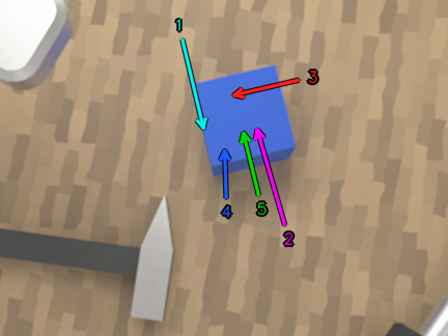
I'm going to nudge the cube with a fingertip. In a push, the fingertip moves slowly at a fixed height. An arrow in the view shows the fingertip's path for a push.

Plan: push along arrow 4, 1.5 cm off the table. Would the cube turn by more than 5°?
Yes.
